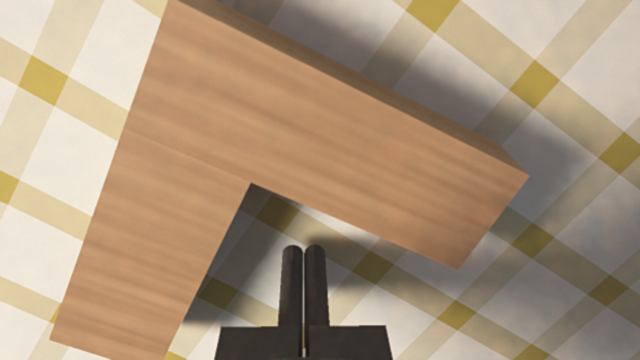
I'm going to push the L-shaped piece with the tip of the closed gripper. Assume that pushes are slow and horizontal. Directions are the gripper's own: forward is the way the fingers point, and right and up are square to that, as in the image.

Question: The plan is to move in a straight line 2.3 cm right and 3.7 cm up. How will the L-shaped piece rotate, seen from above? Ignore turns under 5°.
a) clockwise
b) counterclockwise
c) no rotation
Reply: b
